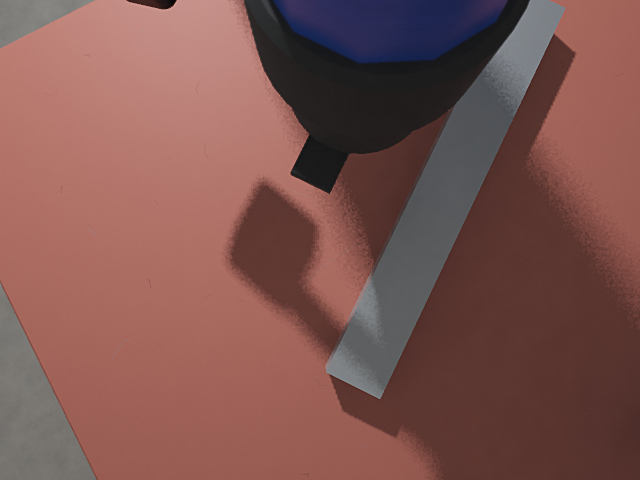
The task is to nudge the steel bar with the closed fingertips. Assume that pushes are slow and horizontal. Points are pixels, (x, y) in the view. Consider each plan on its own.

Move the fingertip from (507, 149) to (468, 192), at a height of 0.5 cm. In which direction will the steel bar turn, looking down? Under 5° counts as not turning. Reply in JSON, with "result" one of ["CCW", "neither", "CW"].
{"result": "neither"}

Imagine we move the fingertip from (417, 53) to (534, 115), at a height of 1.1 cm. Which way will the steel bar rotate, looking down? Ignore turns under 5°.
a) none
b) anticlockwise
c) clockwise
c

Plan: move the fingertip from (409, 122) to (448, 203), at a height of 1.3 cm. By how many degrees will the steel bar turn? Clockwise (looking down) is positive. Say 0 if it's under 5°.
0

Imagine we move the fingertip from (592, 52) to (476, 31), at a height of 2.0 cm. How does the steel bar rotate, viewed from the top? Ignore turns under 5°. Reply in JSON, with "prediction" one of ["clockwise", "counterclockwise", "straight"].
{"prediction": "counterclockwise"}

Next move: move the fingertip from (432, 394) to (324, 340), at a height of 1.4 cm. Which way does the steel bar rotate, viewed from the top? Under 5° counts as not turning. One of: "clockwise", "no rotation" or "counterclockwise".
clockwise
